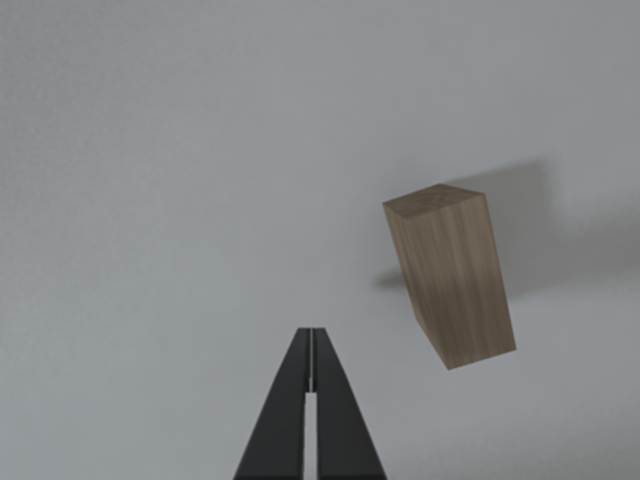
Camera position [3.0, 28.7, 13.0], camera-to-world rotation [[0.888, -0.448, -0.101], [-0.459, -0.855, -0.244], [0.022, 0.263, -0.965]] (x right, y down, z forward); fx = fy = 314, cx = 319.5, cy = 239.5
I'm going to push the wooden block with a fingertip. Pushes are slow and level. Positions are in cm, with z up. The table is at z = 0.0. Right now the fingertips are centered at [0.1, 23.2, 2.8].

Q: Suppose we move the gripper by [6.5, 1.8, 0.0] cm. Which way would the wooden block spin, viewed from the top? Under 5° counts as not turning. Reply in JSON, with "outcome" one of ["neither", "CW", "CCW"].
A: {"outcome": "CW"}
